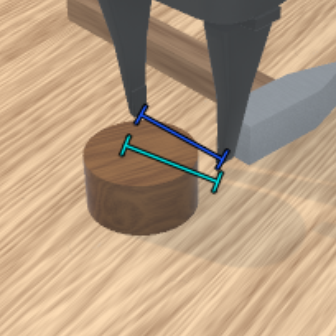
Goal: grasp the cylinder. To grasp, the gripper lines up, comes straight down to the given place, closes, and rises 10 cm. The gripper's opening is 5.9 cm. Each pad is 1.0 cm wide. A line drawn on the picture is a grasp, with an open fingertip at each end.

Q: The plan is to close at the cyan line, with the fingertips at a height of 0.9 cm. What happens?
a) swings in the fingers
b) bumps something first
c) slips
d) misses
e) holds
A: c
